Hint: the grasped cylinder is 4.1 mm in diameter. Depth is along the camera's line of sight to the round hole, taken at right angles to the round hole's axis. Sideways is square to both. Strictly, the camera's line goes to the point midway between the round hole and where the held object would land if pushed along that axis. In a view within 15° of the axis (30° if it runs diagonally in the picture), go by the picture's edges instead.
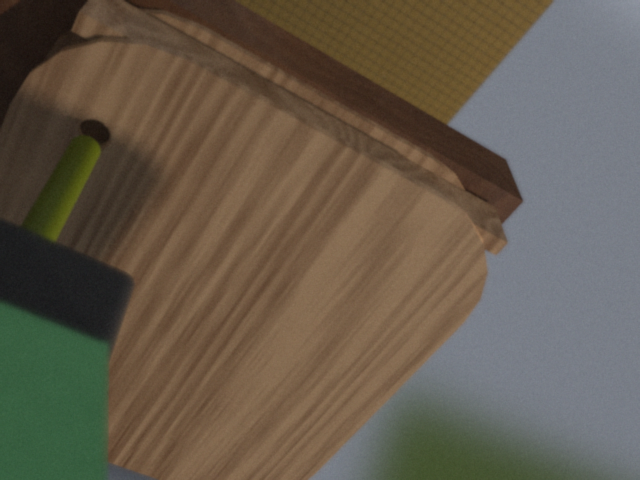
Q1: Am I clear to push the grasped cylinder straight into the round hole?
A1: Yes. It's lined up and straight, so slide it straight in.

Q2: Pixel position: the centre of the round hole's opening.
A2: (92, 134)

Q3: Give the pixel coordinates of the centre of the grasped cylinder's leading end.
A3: (86, 146)

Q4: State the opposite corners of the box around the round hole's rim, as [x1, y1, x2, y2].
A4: [76, 120, 108, 148]

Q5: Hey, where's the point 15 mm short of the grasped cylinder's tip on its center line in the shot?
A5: (52, 207)

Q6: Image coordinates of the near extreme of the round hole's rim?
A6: (99, 123)

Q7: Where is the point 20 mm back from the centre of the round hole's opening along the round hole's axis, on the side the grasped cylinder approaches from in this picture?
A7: (48, 214)

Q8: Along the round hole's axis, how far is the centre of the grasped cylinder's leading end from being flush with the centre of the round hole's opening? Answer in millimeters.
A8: 4 mm

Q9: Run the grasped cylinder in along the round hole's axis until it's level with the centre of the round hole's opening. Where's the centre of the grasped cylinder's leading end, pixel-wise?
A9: (92, 134)

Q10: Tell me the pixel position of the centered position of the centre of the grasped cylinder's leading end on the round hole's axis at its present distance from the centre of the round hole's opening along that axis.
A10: (86, 147)
